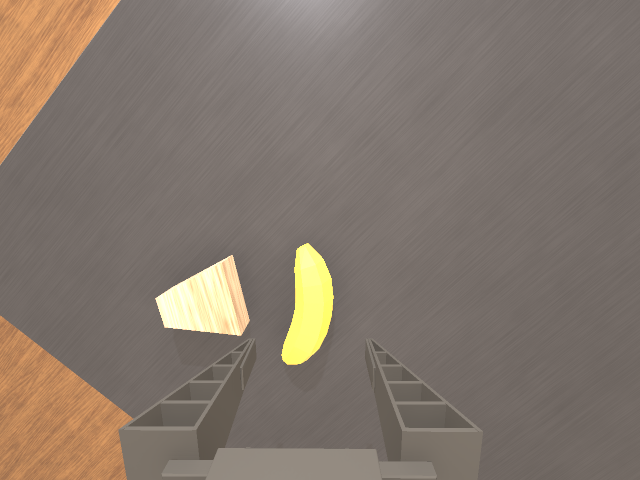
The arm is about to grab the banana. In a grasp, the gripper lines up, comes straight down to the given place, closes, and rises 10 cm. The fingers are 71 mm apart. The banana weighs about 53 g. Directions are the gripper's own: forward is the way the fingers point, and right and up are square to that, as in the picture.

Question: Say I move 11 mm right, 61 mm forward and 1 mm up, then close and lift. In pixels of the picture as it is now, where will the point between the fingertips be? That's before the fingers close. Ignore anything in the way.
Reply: (327, 307)

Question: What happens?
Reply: It's held firmly, and lifts cleanly.

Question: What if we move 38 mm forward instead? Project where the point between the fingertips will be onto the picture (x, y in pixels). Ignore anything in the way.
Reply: (312, 321)

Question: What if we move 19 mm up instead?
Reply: (309, 321)

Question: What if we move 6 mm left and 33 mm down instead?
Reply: (301, 392)
